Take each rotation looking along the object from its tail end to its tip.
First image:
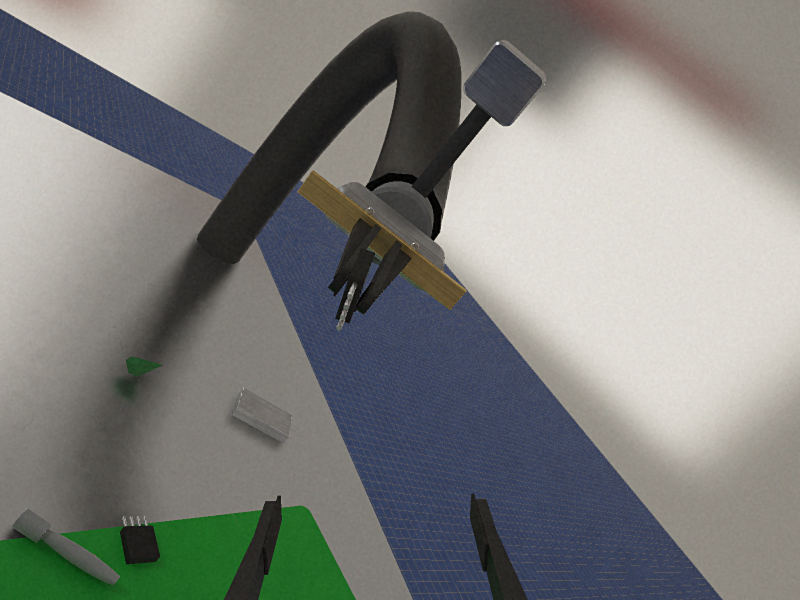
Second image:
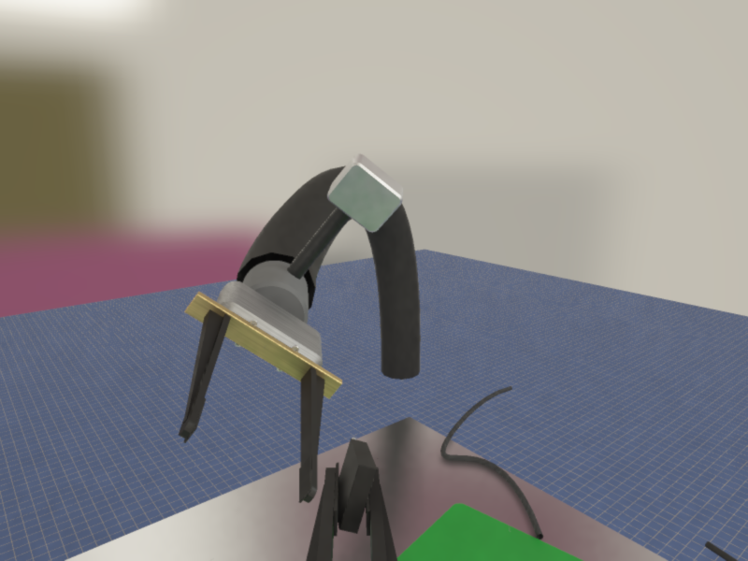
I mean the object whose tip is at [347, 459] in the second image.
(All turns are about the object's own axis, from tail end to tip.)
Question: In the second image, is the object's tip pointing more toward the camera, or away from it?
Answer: away
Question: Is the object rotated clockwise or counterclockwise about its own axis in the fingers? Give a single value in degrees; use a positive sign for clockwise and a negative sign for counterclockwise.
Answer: 16.8
